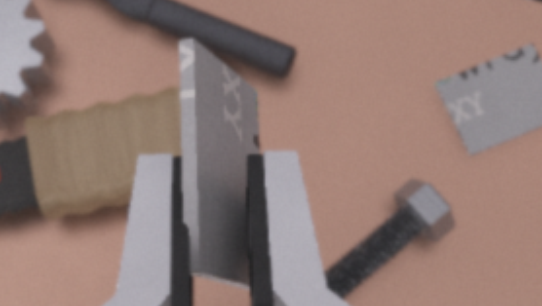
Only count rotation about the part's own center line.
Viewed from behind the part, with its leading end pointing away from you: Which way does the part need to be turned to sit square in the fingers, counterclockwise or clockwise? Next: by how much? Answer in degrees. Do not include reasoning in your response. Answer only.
23° clockwise
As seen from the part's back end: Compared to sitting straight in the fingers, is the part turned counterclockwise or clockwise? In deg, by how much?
23° counterclockwise
